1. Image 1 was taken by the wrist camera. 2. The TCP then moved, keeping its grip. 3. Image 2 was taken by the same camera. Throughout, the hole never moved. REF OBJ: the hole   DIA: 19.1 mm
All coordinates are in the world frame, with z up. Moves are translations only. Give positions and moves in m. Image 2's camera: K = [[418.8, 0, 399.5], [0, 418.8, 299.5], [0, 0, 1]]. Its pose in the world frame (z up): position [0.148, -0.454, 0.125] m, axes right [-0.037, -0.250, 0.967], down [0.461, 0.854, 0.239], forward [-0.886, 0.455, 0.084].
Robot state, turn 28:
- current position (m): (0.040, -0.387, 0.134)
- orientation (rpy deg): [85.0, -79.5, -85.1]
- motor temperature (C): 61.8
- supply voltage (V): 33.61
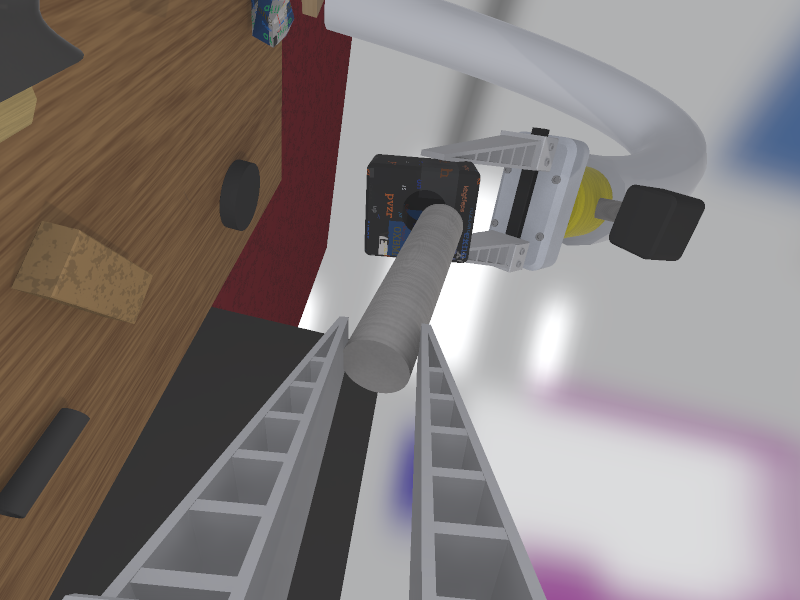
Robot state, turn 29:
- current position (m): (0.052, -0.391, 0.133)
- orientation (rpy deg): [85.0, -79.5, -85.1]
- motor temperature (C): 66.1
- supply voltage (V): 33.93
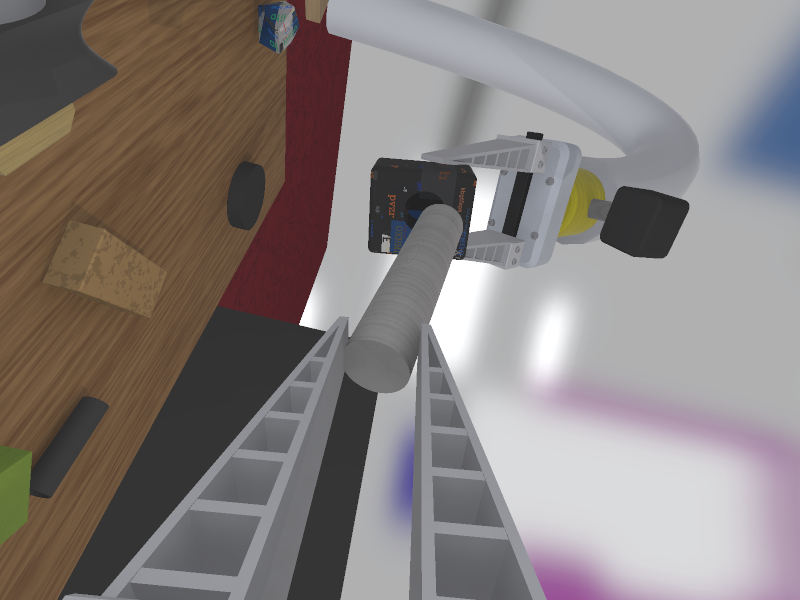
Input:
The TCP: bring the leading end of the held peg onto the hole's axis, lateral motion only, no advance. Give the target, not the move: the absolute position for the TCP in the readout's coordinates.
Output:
(0.052, -0.390, 0.126)

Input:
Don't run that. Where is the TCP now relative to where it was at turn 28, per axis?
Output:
(0.012, -0.004, -0.001)
